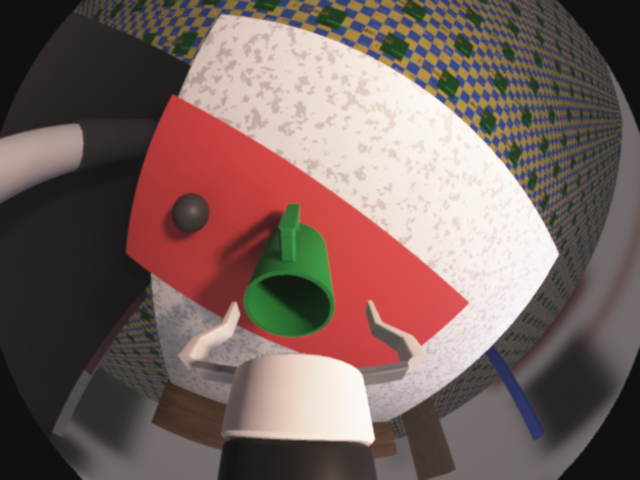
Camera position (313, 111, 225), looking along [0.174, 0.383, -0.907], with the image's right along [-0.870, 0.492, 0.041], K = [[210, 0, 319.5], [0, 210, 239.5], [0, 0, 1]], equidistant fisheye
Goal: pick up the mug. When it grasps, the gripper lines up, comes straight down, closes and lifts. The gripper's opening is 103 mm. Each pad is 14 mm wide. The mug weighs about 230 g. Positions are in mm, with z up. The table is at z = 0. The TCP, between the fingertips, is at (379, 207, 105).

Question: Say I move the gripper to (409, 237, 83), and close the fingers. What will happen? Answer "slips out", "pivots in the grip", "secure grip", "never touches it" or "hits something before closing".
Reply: slips out
